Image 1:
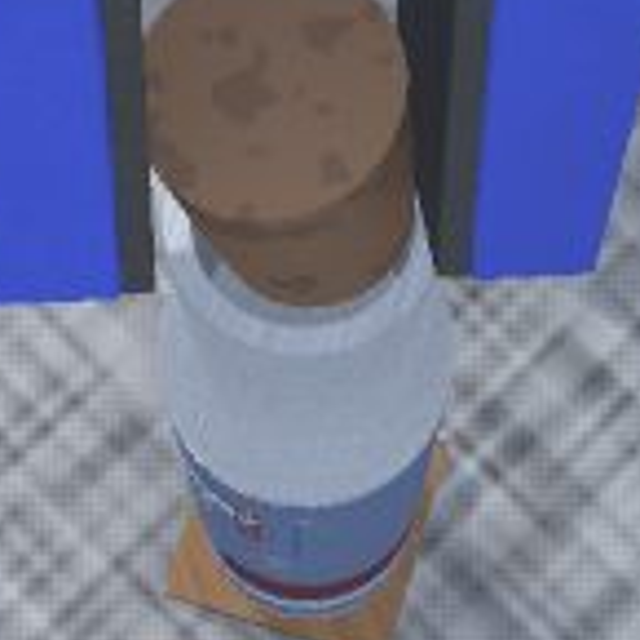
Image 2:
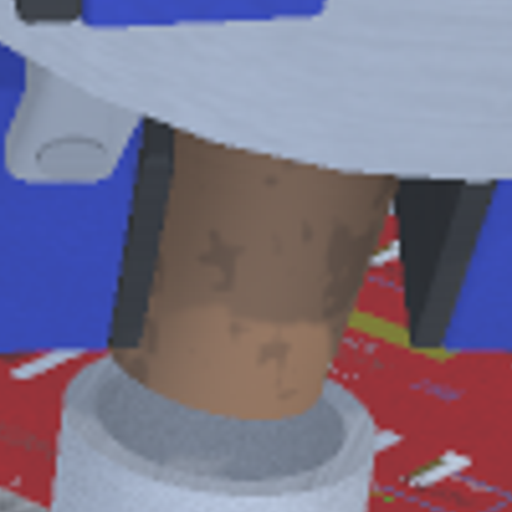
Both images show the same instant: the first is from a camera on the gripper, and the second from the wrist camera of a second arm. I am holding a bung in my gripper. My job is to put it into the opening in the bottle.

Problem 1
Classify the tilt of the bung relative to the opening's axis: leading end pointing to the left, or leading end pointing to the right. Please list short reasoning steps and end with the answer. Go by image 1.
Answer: Leading end at (313, 210)
20 mm back along its center line: (276, 111)
If it were straight, that would be at (313, 106)
The difference has a component of 37.6 px to the left
At about 14.45 px/mm, that's 37.6 / 14.45 = 2.6 mm
Its tail end leans asin(2.6 / 20) = 7° that way, so its leading end points to the right
Final answer: right

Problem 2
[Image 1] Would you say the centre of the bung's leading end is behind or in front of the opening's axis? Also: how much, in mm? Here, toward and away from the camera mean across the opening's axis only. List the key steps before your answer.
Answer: Image 1: leading end at (313, 210), opening at (303, 218)
Image 2: leading end at (213, 363), opening at (219, 416)
Let g be the gap along the axis, d the offset away from image 1's camera, and s the offset to the right in image 1
s ≈ 0.9 mm
In image 1 it looks 0.6 mm out along the axis: 0.35 g + 0.94 d - 0.01 s = 0.6
In image 2 it looks 3.8 mm out along the axis: 0.88 g - 0.47 d - 0.05 s = 3.8
Solving: g = 3.9 mm, d = -0.8 mm
Final answer: 0.8 mm in front
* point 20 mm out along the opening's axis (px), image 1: (301, 119)
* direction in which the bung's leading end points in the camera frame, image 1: [0.15, 0.25, 0.96]
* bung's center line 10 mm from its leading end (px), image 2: (247, 243)
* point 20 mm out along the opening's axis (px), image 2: (253, 171)
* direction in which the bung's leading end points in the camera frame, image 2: [-0.21, 0.89, 0.41]
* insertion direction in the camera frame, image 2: [-0.08, 0.90, 0.43]
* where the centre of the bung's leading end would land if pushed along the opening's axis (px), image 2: (207, 410)
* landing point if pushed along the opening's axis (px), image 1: (313, 227)
